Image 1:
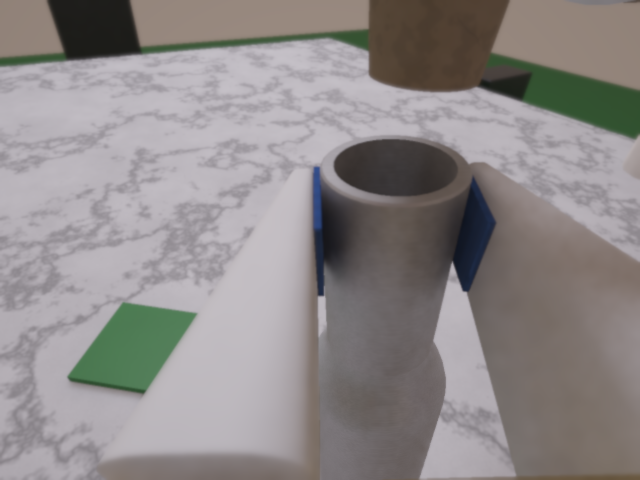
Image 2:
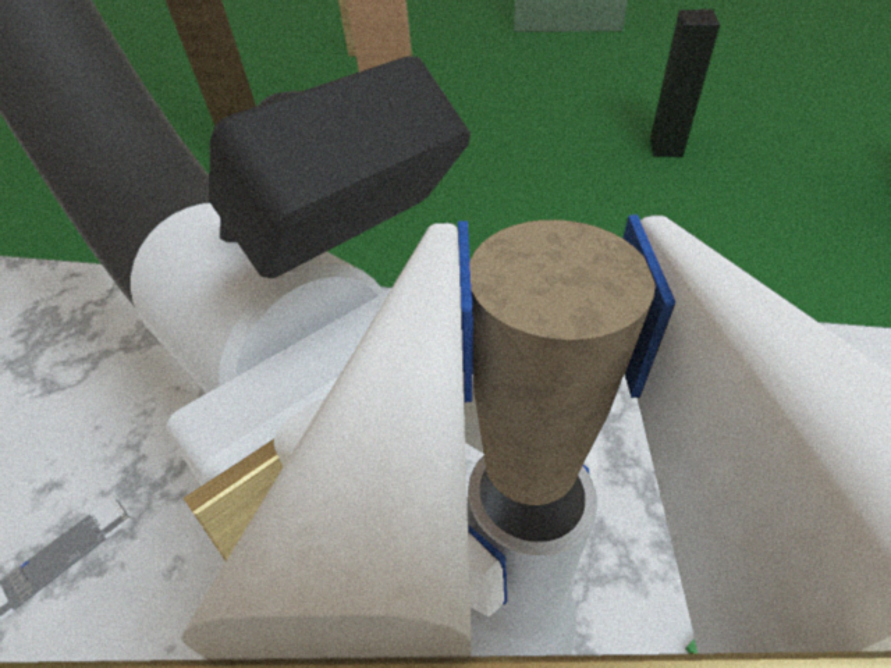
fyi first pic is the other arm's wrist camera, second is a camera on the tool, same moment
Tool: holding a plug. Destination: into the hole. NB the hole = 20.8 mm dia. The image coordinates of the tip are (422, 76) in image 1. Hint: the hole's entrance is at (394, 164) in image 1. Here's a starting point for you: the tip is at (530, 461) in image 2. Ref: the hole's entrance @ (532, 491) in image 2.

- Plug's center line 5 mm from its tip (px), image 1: (429, 38)
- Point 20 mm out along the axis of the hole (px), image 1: (406, 32)
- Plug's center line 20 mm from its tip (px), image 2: (541, 392)
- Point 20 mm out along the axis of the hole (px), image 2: (544, 430)
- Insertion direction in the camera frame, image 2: [0.01, 0.73, 0.68]
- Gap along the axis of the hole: 14.1 mm
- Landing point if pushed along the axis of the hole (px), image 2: (523, 502)
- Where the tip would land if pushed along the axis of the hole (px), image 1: (412, 162)
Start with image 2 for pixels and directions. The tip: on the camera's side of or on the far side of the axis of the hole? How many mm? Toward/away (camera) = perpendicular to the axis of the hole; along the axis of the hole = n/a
2.9 mm to the camera's side
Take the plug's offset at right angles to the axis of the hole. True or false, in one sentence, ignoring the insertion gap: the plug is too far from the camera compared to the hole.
False, it is not too far from the camera.
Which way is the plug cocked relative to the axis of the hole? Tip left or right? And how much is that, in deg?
1 degree right
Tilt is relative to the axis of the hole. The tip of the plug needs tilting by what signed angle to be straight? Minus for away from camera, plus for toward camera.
+4°
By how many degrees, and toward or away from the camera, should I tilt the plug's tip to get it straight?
4 degrees, toward the camera.
